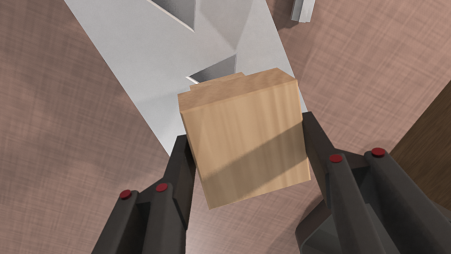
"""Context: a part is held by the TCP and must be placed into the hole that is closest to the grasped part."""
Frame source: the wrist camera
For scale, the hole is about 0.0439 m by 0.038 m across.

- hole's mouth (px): [218, 79]
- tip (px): [219, 93]
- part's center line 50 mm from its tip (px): [231, 115]
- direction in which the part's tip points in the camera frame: [-0.17, -0.36, 0.92]
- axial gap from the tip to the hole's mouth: 28 mm
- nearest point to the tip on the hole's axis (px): [218, 92]
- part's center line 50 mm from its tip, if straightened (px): [220, 125]
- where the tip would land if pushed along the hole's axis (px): [218, 79]
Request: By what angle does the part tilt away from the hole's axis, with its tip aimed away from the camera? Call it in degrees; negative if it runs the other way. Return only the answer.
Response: 7
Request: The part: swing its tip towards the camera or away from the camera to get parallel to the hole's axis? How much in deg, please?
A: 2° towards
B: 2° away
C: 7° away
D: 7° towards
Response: D
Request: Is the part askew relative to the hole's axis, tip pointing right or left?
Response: left
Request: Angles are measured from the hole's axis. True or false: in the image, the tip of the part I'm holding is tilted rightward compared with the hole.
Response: False
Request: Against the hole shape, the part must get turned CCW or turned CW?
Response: CCW
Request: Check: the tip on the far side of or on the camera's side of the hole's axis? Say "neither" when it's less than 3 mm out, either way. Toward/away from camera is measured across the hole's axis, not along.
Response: neither
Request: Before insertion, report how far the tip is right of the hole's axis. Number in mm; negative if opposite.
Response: 0
